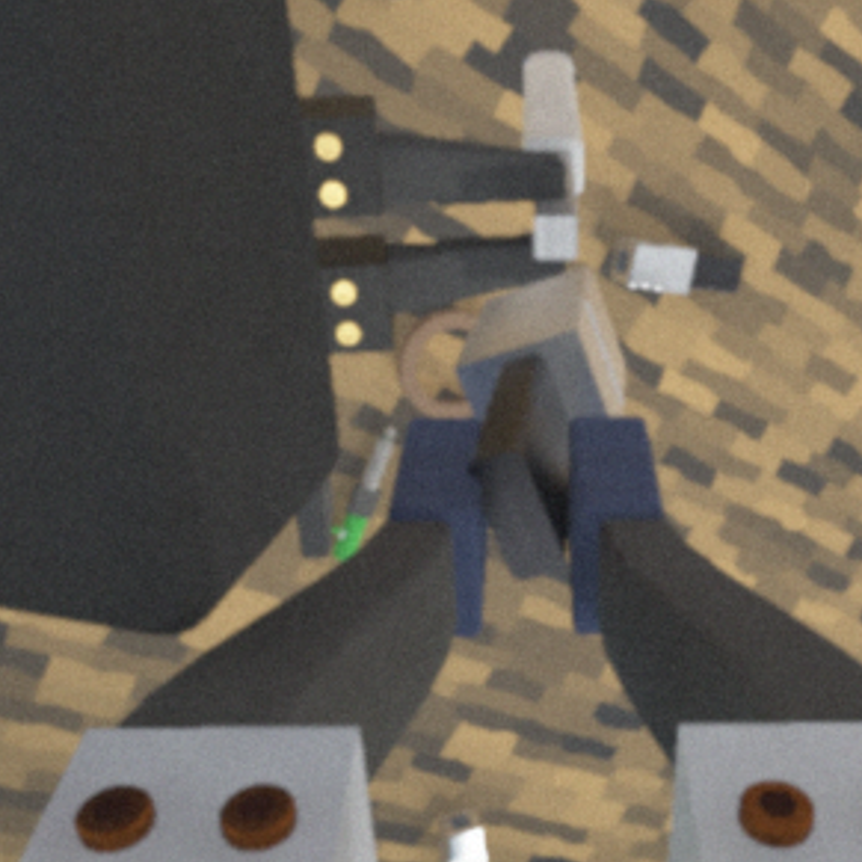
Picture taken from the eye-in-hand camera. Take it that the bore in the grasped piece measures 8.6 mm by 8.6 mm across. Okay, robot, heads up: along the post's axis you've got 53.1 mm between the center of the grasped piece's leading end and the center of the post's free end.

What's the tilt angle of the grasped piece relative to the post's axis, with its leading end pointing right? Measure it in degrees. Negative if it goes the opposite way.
4.8
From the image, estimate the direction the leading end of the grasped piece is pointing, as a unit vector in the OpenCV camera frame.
[0.08, -0.50, 0.86]
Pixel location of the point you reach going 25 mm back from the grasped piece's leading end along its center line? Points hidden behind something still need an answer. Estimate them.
(540, 406)
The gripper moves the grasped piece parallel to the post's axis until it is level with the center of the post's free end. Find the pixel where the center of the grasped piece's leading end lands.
(550, 220)
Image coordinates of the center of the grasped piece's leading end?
(555, 335)
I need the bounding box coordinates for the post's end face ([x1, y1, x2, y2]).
[534, 215, 578, 259]
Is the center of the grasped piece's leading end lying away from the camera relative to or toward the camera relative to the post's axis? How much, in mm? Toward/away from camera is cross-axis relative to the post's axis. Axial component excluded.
Toward, 3 mm
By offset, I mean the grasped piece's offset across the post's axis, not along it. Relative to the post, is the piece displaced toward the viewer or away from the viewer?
Toward the viewer
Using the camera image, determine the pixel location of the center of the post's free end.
(556, 237)
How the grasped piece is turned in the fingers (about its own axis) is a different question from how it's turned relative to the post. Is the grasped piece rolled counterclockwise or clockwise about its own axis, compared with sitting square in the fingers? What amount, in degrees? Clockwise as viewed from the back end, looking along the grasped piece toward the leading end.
Counterclockwise, 19.8 deg
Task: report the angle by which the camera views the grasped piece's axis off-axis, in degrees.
20.0 deg
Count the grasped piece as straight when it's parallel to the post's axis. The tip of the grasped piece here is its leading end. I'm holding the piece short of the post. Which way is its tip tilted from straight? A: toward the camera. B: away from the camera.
B
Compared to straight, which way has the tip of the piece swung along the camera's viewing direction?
Away from the camera
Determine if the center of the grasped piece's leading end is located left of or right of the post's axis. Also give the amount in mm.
Left, 1 mm
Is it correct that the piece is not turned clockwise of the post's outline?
Yes
